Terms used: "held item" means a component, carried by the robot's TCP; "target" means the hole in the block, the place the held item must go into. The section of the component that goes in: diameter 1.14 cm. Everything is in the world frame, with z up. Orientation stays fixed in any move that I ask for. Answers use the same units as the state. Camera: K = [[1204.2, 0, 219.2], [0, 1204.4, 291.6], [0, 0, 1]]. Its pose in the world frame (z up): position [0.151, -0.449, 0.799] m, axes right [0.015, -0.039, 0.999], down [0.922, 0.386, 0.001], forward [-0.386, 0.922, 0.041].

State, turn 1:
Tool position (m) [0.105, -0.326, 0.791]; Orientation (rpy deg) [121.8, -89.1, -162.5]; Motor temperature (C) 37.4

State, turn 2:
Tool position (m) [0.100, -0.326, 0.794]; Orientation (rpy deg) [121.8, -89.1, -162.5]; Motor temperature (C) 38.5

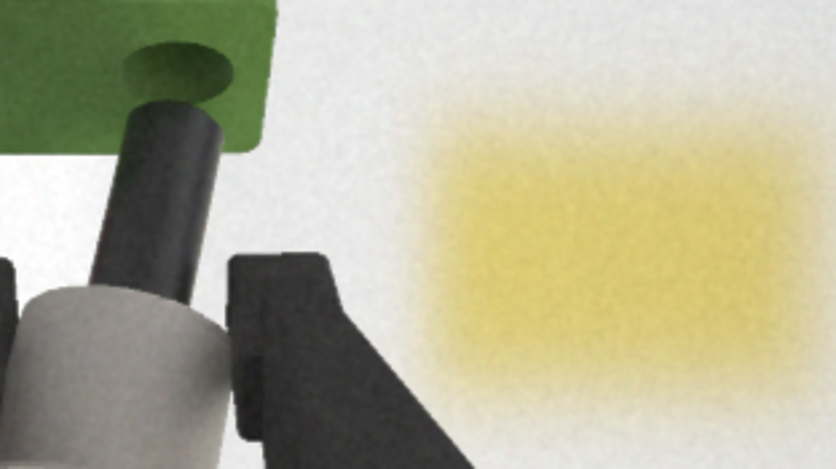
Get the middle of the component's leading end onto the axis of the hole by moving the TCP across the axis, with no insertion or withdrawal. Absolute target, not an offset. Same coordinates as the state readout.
[0.100, -0.329, 0.794]
